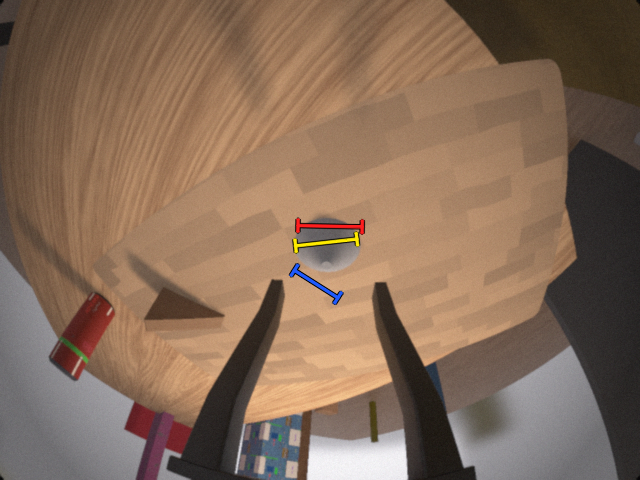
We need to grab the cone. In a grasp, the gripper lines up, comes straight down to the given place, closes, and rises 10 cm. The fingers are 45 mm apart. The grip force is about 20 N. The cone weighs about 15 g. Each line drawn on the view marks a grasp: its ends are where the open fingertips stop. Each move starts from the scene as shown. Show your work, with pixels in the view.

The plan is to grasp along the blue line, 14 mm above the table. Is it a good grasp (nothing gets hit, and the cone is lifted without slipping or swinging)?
Open fingertips: (294, 270) and (337, 297)
Way in: clear.
Between the pads: nothing. They close 8 mm short of it.
Answer: No

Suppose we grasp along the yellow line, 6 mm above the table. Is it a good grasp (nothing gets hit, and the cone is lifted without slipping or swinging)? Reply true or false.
Open fingertips: (295, 245) and (356, 239)
Way in: clear.
The fingers overlap it by 16 mm from their tips.
They meet a corner or a slope.
That's too steep for friction to hold.
Answer: false
